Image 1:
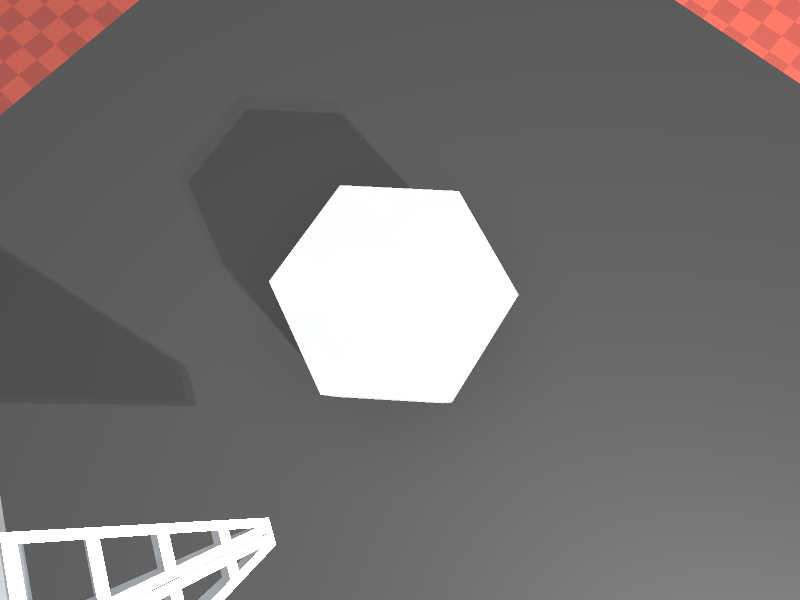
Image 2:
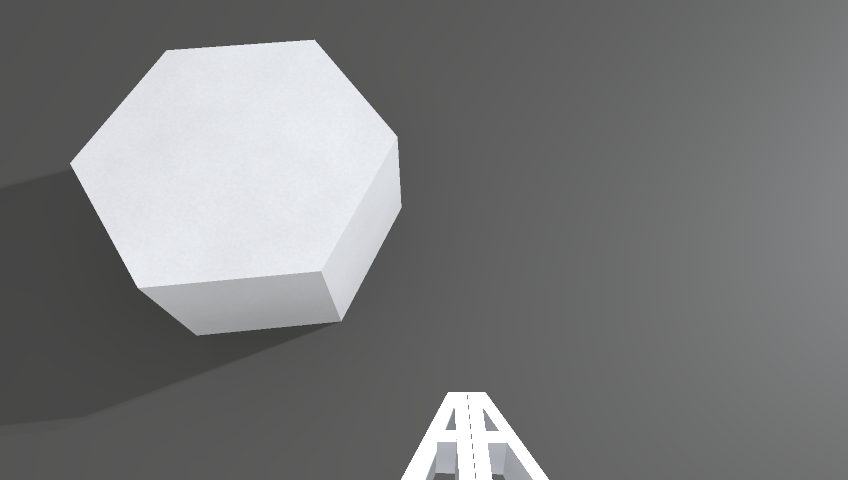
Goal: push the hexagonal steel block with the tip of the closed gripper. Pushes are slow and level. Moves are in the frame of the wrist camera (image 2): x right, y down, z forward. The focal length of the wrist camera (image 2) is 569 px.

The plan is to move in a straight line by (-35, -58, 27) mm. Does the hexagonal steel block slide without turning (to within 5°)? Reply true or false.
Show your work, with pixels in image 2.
The push goes from (466, 402) to (328, 158).
In image 2, it goes mostly up.
The center of mass is at (255, 188). Projected to the push's height, it's at (241, 160).
The push's line passes right of the center of mass.
Pushing up, right of the center of mass, turns it counterclockwise.
Answer: false

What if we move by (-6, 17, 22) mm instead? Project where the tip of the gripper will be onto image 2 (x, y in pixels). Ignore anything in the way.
(435, 442)

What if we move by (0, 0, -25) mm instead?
(477, 443)

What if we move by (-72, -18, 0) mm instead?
(140, 320)

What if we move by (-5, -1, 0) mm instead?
(442, 397)
